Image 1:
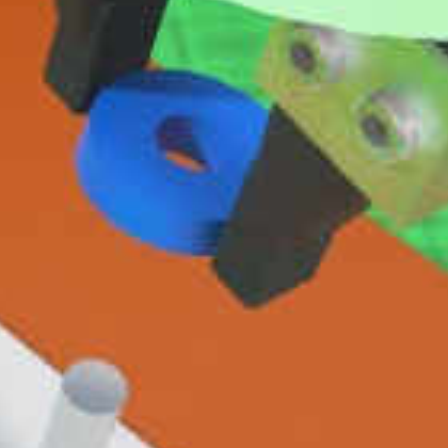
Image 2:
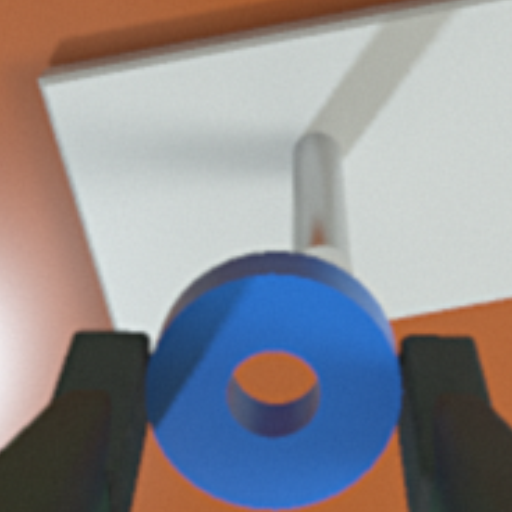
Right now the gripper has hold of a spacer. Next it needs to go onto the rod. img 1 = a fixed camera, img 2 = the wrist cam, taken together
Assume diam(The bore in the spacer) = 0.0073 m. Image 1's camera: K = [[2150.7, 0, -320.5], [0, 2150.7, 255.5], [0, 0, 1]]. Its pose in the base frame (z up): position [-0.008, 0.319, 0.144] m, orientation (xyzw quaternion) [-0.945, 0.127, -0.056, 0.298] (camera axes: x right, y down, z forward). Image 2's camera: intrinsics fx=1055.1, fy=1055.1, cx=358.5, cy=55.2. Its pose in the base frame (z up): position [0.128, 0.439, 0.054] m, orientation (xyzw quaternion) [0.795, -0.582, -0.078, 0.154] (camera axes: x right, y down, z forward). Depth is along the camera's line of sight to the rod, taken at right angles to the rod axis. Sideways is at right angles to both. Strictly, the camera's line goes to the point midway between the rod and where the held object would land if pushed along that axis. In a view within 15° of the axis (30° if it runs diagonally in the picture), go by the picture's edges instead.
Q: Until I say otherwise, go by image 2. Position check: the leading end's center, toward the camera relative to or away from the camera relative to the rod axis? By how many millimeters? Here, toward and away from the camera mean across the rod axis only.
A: 7 mm toward
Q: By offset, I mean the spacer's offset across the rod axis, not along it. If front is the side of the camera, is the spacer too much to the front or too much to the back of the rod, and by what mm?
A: Too much to the front, 7 mm.
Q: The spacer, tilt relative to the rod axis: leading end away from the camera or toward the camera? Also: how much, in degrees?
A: 9° away
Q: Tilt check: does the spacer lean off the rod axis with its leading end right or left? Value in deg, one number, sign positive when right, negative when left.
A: 1
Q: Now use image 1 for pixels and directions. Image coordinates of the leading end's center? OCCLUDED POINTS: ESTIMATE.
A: [174, 179]
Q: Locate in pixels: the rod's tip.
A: [94, 386]
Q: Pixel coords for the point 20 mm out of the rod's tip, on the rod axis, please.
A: [133, 277]
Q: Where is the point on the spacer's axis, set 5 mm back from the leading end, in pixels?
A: [191, 144]
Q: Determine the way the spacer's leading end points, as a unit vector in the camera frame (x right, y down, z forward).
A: [-0.14, 0.65, 0.75]
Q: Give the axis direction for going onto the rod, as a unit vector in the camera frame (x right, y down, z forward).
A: [-0.03, 0.58, 0.82]
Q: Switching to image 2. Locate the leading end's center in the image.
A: [276, 362]
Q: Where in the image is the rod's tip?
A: [322, 273]
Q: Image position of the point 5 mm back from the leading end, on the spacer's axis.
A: [273, 393]
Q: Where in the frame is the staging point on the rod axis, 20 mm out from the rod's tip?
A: [326, 391]
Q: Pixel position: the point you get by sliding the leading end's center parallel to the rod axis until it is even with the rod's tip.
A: [281, 214]
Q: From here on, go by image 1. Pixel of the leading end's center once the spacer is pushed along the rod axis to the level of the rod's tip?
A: [121, 326]
